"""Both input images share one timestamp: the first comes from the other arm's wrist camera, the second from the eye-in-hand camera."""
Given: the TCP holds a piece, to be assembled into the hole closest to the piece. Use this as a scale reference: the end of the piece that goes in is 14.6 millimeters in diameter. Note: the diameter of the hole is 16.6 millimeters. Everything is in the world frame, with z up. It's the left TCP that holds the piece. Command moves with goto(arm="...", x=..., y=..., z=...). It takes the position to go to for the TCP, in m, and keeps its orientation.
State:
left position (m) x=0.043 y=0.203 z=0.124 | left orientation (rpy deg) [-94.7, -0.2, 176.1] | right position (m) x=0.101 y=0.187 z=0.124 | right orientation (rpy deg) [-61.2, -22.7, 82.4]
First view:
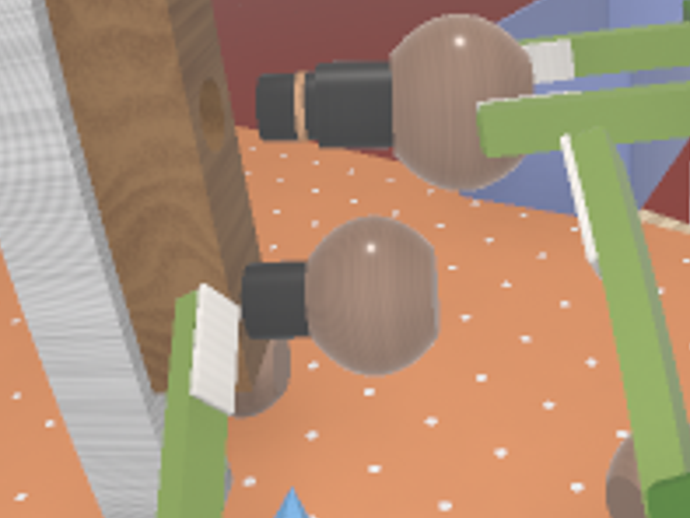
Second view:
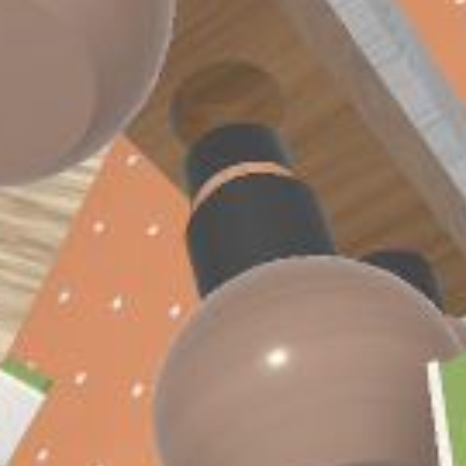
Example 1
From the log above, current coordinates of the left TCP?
x=0.043 y=0.203 z=0.124
